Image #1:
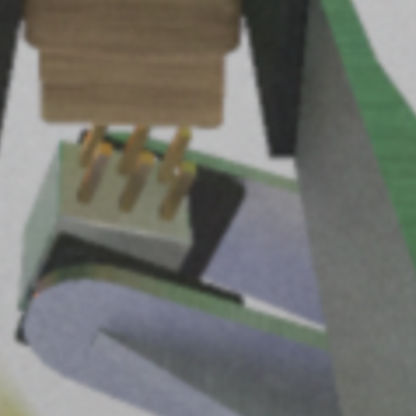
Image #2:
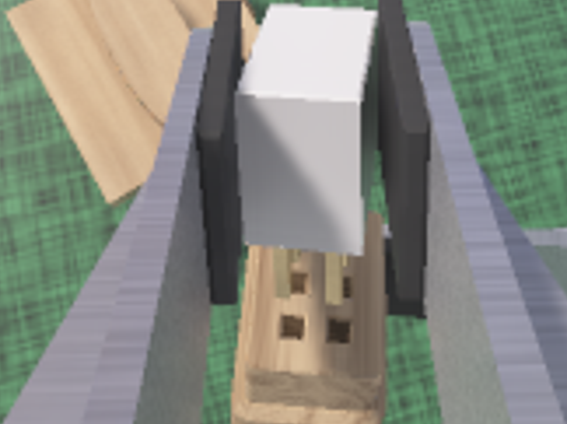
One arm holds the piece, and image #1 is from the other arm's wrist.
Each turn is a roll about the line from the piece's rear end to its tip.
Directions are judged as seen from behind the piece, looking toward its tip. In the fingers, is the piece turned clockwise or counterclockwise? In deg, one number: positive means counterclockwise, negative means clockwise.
-9.8
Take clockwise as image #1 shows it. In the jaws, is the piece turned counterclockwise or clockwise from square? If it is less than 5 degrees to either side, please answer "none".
counterclockwise
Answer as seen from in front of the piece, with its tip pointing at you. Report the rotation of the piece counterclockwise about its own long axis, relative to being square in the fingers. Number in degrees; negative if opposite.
9.8
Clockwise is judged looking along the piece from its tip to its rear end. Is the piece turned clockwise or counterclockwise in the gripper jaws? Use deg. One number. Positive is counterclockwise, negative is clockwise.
9.8
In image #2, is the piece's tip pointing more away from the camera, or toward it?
away
